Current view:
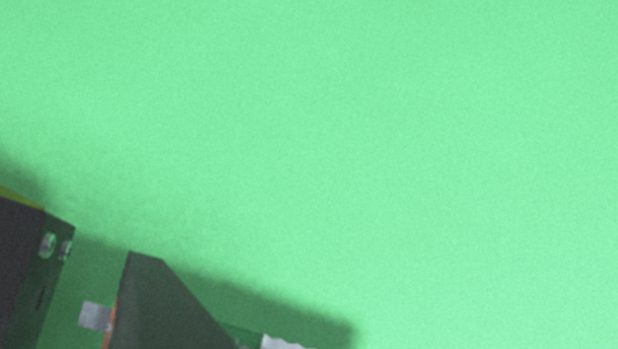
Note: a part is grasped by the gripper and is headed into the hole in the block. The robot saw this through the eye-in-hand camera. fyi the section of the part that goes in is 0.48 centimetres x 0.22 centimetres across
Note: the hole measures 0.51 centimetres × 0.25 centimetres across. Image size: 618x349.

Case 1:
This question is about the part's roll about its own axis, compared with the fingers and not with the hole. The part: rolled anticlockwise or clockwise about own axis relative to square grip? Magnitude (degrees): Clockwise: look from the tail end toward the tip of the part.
26° clockwise
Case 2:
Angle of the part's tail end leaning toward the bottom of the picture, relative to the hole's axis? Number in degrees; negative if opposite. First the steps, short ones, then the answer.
Tip at [81, 312]
10 mm back along its center line: [131, 328]
If it were straight, that would be at [130, 330]
The difference has a component of 2.3 px toward the top of the picture
At about 5.35 px/mm, that's 2.3 / 5.35 = 0.4 mm
Its tail end leans asin(0.4 / 10) = 2° that way, so its tip points toward the bottom of the picture
=> -2
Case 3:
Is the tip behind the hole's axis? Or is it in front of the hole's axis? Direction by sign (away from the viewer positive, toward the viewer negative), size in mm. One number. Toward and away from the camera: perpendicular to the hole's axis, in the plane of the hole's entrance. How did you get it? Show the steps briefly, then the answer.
Tip at [81, 312], hole at [40, 297]
Gap along the axis ≈ 8.6 mm
Pushed straight in, it lands at [39, 297]
Its miss has a component of 1.4 px toward the viewer
Scale that way ≈ 1.13 px/mm
Offset = 1.4 / 1.13 = 1.2 mm
=> -1.2
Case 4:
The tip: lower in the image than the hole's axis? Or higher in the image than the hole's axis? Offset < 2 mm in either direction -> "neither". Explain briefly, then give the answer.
Tip at [81, 312], hole at [40, 297]
Gap along the axis ≈ 8.6 mm
Pushed straight in, it lands at [39, 297]
Its miss has a component of 0.9 px toward the bottom of the picture
Scale that way ≈ 5.25 px/mm
Offset = 0.9 / 5.25 = 0.2 mm
=> neither
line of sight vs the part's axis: 87°
